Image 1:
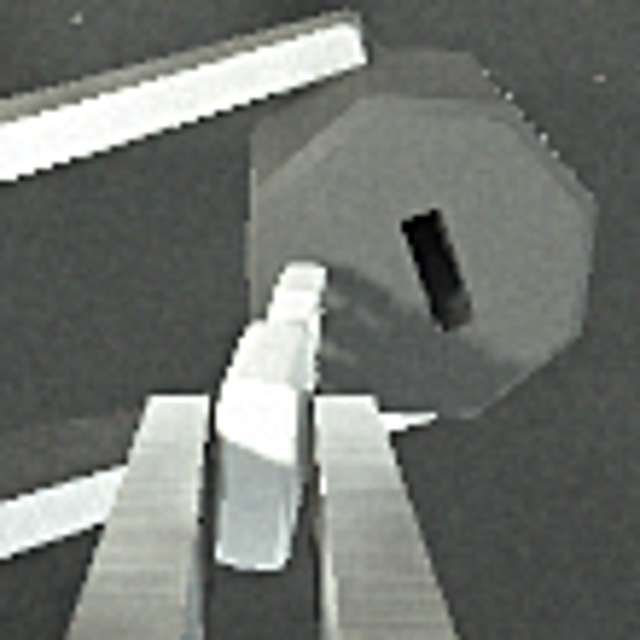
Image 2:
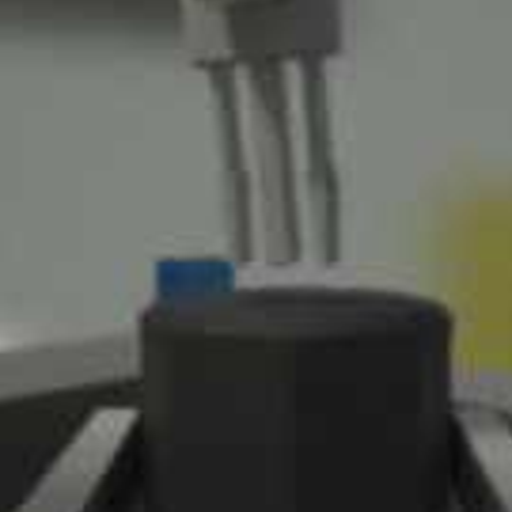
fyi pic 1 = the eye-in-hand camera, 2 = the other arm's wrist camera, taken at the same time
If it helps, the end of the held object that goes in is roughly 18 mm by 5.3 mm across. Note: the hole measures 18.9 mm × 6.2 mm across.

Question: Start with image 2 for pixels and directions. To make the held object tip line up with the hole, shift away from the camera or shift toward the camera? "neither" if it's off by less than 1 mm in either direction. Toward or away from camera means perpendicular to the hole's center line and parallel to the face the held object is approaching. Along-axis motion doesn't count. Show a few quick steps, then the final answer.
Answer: Image 2: tip at (284, 263), hole at (303, 298)
Image 1: tip at (302, 319), hole at (438, 271)
Let g be the gap along the axis, d the offset away from image 2's camera, and s the offset to the right in image 2
s ≈ -3.0 mm
In image 2 it looks 5.3 mm out along the axis: 0.99 g + 0.12 d = 5.3
In image 1 it looks -20.4 mm across the axis (right is positive): 1.0 d - 0.05 s = -20.4
Solving: g = 7.8 mm, d = -20.5 mm
=> away
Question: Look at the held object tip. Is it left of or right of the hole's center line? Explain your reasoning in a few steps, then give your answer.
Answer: Tip at (284, 263), hole at (303, 298)
Gap along the axis ≈ 7.8 mm
Pushed straight in, it lands at (284, 314)
Its miss has a component of 18.6 px left
Scale that way ≈ 6.12 px/mm
Offset = 18.6 / 6.12 = 3.0 mm
=> left
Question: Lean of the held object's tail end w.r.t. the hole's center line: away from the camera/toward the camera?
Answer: toward
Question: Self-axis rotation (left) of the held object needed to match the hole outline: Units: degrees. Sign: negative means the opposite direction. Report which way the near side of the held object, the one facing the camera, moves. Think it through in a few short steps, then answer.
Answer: Across its tip, its midline runs from (236, 263) to (335, 263)
Matched to the hole, that would run from (231, 268) to (338, 258)
So it's rolled about 22° left
=> -22
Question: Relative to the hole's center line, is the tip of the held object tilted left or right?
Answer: right
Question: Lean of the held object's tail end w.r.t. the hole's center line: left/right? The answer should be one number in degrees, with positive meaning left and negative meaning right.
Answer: 5
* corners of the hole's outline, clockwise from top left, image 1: (399, 221), (440, 207), (477, 321), (437, 334)
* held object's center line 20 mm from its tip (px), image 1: (285, 374)
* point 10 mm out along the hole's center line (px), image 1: (449, 297)
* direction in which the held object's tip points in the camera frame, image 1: [0.15, -0.24, 0.96]
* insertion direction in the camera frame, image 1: [0.00, -0.28, 0.96]
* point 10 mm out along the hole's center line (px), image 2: (303, 241)
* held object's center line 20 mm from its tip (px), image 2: (272, 130)
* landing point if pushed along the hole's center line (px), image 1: (300, 298)
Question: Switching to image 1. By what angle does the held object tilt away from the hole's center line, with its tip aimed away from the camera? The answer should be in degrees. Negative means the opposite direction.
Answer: 5
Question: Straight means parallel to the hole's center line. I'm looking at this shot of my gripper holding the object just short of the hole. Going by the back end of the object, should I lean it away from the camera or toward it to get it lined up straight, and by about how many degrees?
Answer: Away from the camera, 5°
